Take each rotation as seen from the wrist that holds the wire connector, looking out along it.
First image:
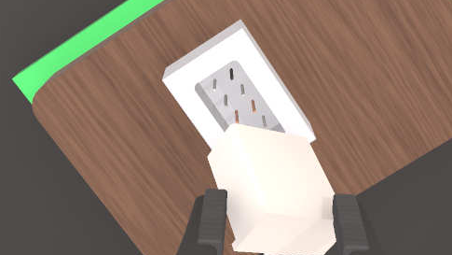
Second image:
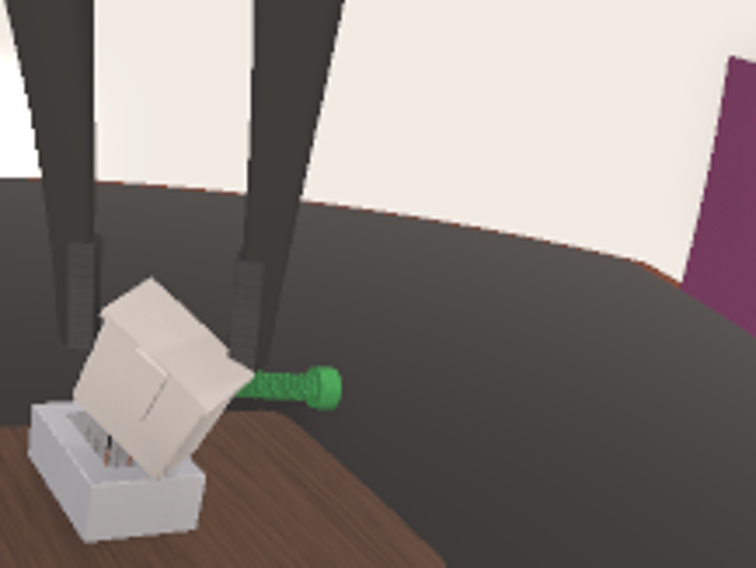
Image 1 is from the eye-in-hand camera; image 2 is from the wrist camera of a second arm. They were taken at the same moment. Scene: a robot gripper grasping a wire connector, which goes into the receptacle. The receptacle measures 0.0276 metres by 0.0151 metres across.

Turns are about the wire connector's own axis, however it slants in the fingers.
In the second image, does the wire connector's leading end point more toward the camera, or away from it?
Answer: Away

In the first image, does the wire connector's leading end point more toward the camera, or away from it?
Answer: Away

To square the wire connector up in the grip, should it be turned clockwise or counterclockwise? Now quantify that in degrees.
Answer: Counterclockwise, 31°
